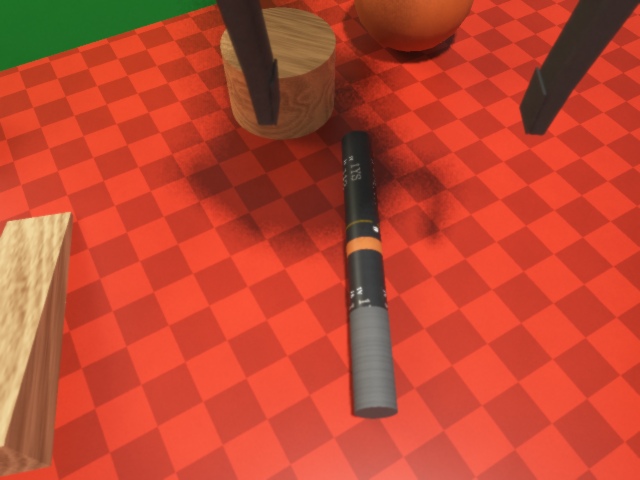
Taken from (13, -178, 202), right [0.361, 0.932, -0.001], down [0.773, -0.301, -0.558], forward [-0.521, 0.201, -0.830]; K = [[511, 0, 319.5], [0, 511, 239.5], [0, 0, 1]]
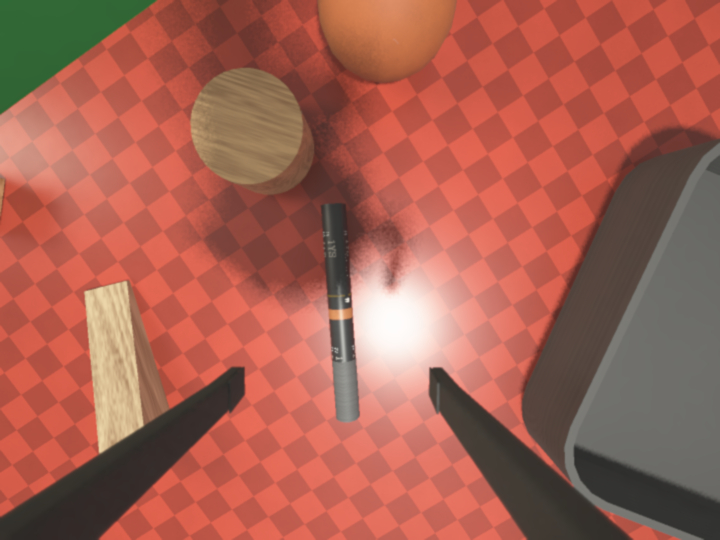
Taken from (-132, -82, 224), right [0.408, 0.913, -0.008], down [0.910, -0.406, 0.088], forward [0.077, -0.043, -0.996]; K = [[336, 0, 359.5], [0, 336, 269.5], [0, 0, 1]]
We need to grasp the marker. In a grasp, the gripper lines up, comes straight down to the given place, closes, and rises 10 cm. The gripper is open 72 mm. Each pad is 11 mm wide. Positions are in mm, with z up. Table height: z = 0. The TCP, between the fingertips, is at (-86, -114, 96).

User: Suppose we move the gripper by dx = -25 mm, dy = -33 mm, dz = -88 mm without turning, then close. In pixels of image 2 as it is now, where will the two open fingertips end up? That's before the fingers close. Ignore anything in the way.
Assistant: (230, 310) and (340, 311)

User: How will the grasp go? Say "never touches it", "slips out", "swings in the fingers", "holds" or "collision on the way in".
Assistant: collision on the way in
